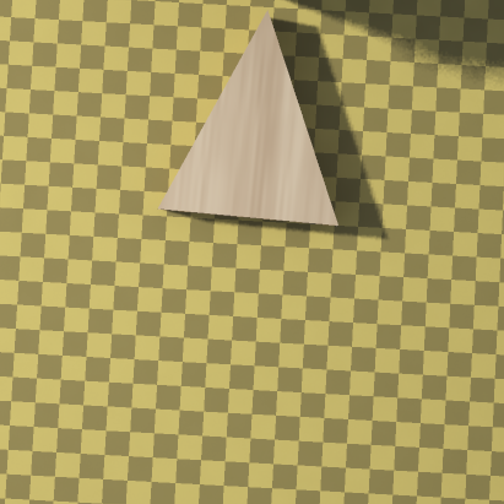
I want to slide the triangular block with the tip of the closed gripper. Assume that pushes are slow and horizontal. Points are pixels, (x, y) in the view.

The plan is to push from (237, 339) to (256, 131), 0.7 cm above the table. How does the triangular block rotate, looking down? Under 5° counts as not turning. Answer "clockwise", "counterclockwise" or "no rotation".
no rotation
